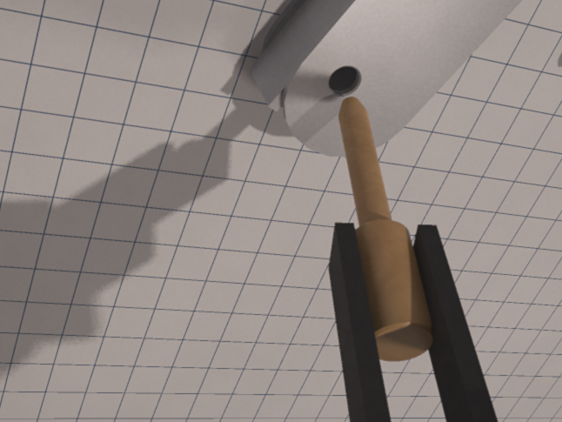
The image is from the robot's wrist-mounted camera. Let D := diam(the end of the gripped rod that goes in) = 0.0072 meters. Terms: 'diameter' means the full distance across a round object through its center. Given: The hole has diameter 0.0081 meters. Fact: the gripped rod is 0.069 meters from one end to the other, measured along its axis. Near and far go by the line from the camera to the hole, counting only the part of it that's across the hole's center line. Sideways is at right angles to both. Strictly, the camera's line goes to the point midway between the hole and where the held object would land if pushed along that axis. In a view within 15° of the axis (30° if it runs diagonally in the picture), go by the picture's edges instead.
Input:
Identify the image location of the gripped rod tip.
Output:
(350, 103)

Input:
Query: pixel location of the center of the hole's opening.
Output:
(344, 81)

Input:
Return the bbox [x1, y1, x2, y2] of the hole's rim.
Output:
[329, 67, 359, 95]

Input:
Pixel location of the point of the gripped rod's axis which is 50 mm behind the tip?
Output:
(384, 264)

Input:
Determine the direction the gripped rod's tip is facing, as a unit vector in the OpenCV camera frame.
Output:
[-0.08, -0.71, 0.70]

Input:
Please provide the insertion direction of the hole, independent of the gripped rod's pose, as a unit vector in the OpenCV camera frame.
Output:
[-0.27, -0.57, 0.77]

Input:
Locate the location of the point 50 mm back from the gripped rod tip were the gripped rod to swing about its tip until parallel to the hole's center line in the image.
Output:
(434, 233)

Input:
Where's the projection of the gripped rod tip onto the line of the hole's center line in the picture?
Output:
(351, 91)

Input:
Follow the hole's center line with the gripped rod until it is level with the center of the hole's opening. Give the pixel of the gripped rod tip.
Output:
(344, 93)

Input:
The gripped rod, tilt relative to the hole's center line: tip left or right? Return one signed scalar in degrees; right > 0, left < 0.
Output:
14

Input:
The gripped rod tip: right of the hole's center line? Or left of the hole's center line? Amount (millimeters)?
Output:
left, 1.8 mm

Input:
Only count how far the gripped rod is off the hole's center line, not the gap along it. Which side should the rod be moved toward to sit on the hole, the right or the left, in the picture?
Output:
right

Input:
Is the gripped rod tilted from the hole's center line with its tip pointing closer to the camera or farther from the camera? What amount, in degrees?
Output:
closer, 2°

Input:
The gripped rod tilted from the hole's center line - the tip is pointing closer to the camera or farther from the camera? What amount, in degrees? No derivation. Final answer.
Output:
closer, 2°

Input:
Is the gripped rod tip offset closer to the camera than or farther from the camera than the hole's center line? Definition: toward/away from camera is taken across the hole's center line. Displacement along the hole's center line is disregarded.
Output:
farther

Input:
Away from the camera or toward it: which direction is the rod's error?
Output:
Away from the camera.

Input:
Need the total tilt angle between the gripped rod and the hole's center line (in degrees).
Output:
14°
